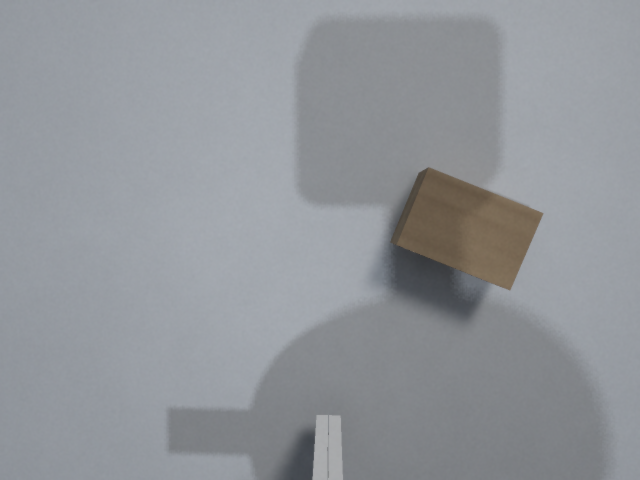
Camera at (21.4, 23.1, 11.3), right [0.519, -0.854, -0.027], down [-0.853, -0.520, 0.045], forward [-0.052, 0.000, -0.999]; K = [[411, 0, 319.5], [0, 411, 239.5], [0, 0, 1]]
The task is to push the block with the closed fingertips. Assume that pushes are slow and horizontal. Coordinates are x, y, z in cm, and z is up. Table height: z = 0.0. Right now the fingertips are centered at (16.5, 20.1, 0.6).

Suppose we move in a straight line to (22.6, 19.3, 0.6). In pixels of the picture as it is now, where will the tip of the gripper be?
(478, 259)

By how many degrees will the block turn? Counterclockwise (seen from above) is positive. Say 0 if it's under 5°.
29

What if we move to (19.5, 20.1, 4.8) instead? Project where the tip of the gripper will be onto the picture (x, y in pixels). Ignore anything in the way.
(423, 416)

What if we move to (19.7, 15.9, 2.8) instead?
(579, 467)

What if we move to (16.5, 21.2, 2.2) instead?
(288, 449)

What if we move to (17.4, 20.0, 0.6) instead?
(349, 410)
